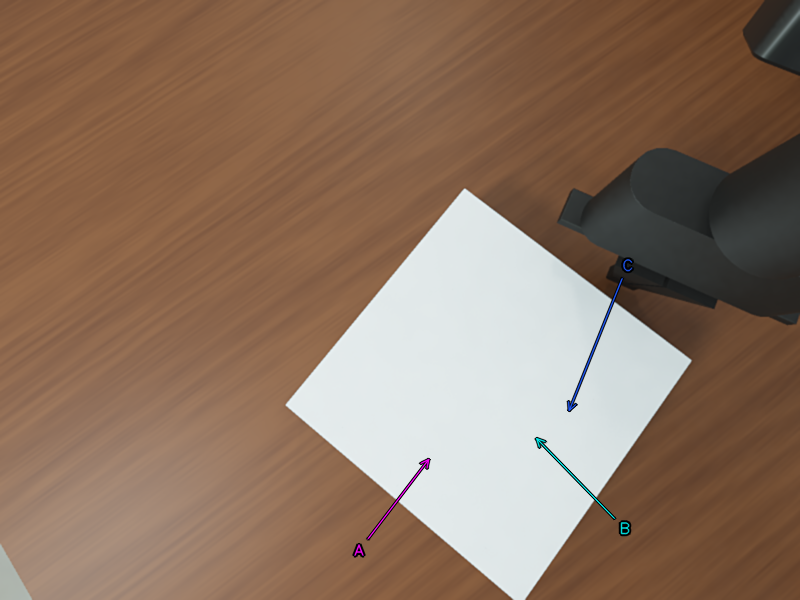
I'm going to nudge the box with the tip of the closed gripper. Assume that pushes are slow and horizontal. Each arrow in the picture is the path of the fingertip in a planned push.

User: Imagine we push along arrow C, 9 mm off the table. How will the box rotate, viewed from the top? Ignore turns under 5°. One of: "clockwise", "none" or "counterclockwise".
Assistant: clockwise
